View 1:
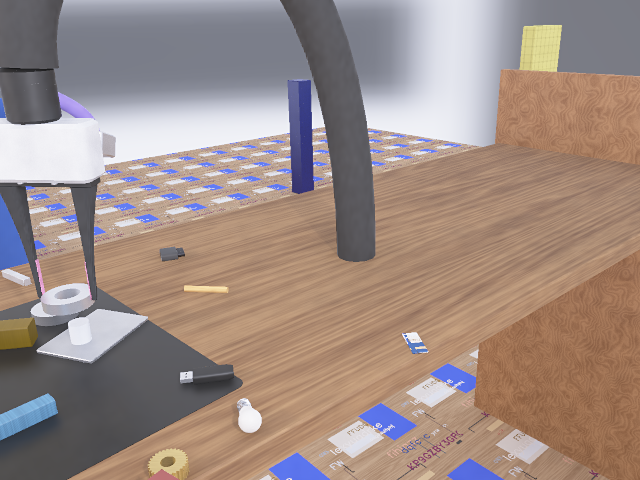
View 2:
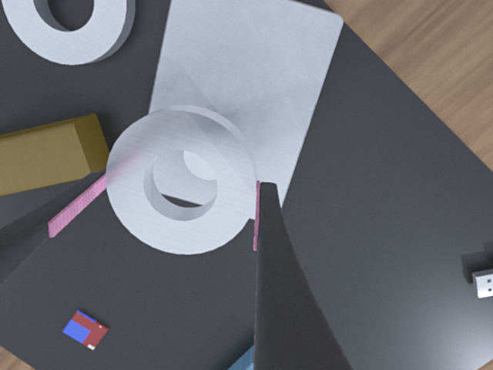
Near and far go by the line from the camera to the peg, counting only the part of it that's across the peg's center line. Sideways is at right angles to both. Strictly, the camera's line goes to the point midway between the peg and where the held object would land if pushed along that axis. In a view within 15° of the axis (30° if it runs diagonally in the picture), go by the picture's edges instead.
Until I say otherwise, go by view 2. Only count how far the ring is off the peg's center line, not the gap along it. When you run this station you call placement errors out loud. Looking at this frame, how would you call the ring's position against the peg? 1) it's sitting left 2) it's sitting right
1

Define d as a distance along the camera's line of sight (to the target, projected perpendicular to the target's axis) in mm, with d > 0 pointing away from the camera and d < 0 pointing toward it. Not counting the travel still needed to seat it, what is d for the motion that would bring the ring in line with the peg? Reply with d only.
-3.8
